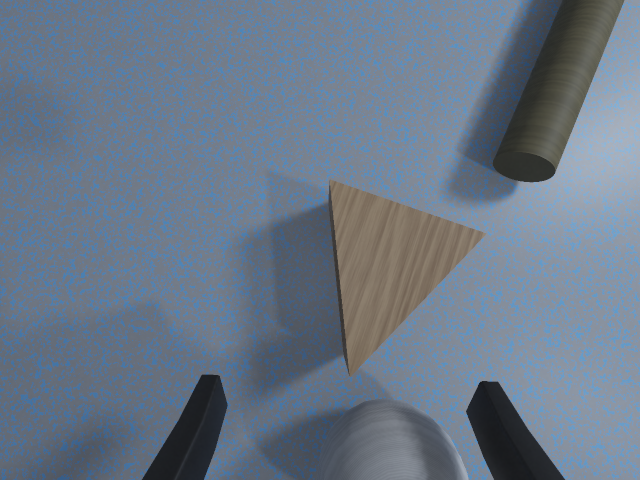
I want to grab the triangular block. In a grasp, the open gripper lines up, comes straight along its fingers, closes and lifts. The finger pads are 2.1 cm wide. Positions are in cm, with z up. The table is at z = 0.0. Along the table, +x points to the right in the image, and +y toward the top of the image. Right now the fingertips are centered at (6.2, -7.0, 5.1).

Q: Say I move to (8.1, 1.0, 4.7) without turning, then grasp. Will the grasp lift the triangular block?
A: No.

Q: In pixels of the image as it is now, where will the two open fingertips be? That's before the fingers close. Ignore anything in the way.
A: (277, 196) and (500, 199)

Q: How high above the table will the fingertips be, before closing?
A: 4.7 cm

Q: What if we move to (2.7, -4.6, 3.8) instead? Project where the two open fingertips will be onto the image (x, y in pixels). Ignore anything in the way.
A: (155, 323) and (374, 327)

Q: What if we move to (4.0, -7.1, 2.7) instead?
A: (193, 374) and (399, 378)

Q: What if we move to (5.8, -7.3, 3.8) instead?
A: (224, 387) and (449, 392)

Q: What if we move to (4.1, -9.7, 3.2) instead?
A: (188, 439) and (408, 445)
